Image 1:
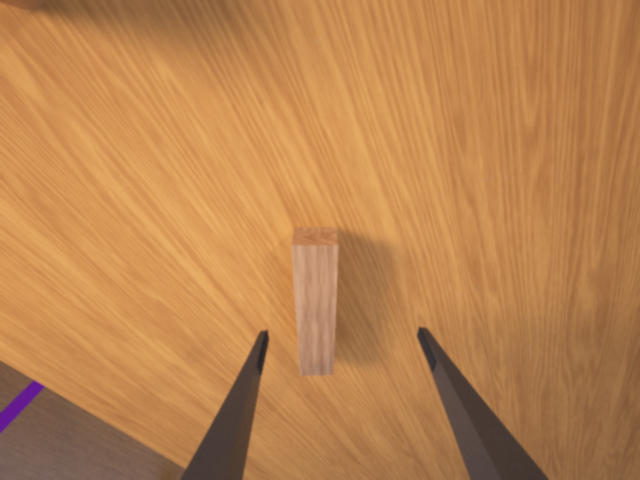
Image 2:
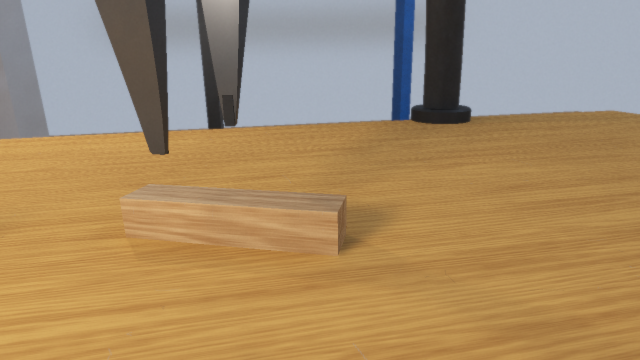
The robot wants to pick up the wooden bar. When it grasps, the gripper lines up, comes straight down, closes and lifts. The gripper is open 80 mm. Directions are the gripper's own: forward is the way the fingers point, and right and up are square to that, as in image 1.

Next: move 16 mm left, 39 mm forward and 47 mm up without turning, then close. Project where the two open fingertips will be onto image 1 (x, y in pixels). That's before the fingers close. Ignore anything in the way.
(242, 224) and (380, 220)

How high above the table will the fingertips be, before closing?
14 mm

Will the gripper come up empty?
Yes

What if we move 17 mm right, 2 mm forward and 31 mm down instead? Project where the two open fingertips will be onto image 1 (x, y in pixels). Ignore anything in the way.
(303, 366) and (436, 364)

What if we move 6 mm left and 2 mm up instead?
(257, 331) and (407, 328)
